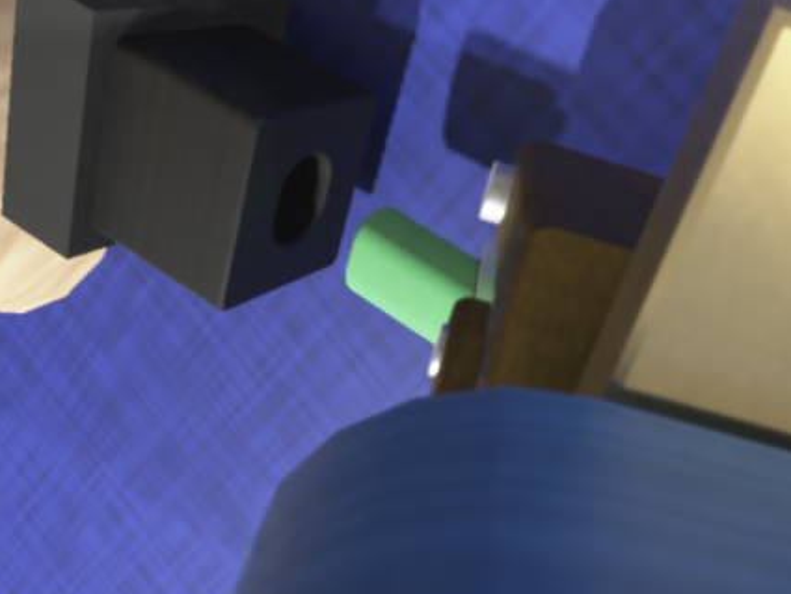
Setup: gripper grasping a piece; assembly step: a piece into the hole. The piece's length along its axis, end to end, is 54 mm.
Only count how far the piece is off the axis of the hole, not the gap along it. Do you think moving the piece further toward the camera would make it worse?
No
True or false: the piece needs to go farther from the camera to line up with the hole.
False
